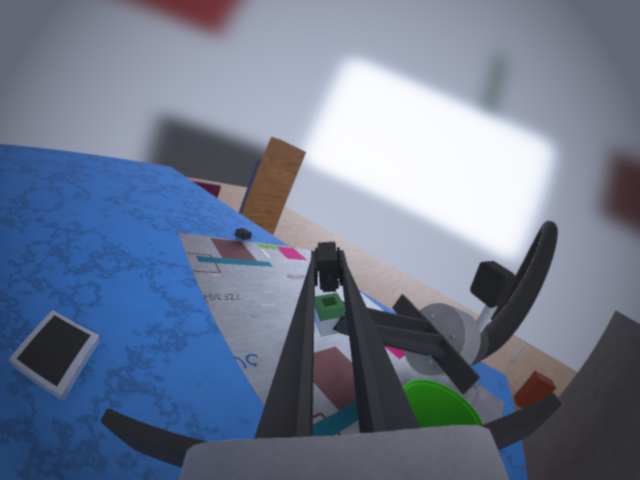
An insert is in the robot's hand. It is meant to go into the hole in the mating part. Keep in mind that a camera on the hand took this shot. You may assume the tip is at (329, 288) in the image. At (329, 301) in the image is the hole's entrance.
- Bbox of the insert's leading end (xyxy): [322, 283, 336, 292]
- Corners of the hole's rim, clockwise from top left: (320, 298), (333, 296), (337, 304), (324, 306)
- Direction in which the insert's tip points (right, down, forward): [0.08, 0.89, 0.44]
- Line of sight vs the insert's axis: 51°
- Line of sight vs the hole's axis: 52°
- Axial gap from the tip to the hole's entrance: 10.9 mm
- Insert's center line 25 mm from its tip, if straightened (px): (329, 253)
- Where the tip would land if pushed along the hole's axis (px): (329, 301)
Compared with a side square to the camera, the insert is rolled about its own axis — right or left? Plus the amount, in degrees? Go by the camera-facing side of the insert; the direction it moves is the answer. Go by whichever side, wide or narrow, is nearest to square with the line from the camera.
Can't tell exactly from this view: somewhere between 10° left and 20° right. I'd look again from closer, or from another side.
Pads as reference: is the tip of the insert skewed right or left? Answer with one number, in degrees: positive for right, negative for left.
3
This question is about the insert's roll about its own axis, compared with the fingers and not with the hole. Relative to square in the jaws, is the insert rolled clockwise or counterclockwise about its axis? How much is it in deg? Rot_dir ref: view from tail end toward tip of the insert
Hard to tell from this view: probably between 10° clockwise and 20° counterclockwise. A closer look or another angle would help.
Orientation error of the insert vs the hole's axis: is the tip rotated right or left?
Right
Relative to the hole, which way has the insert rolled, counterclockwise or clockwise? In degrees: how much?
Hard to tell from this view: probably between 31° clockwise and 1° clockwise. I'd look again from closer, or from another side.
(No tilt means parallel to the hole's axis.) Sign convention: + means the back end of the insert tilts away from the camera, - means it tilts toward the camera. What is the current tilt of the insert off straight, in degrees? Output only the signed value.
-4
